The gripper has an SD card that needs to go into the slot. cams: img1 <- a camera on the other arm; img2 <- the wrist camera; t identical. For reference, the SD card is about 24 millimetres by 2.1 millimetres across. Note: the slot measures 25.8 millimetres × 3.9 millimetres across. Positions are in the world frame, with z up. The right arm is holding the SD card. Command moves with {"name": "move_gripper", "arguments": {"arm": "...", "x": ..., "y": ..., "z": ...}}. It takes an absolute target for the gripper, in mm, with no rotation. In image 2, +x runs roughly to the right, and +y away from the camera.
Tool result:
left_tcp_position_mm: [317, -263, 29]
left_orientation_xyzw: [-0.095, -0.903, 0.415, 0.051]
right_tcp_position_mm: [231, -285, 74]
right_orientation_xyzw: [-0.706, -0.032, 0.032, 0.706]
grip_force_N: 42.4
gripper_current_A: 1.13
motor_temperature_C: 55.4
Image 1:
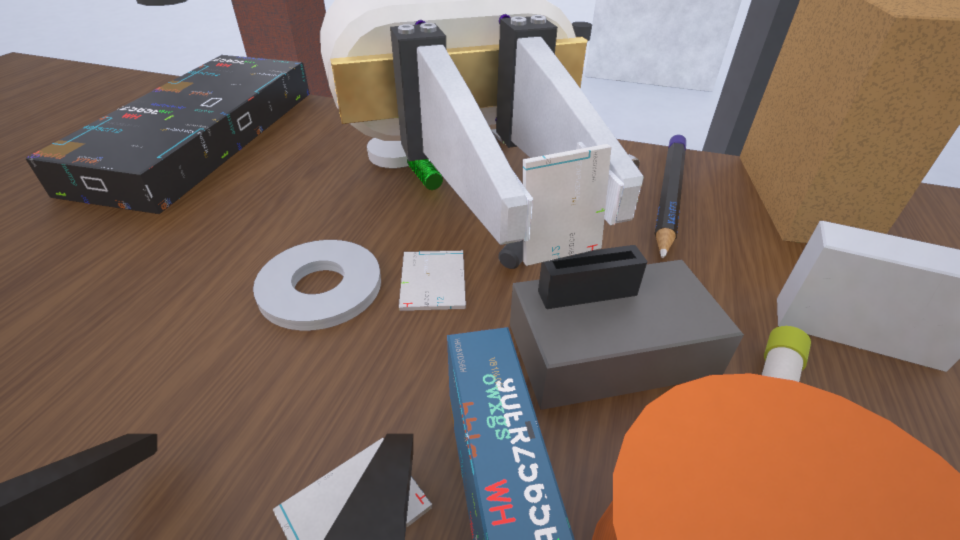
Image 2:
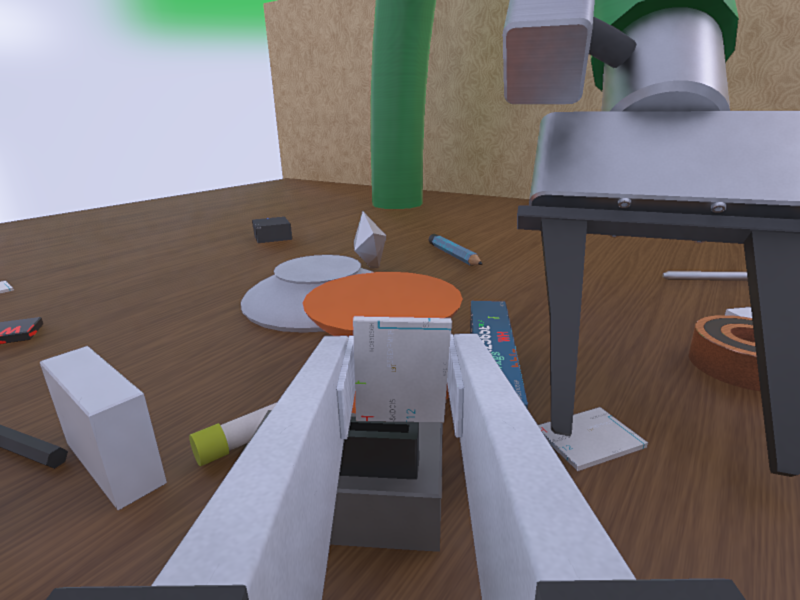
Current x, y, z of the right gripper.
[231, -285, 74]
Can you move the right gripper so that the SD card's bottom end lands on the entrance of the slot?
{"name": "move_gripper", "arguments": {"arm": "right", "x": 221, "y": -285, "z": 71}}
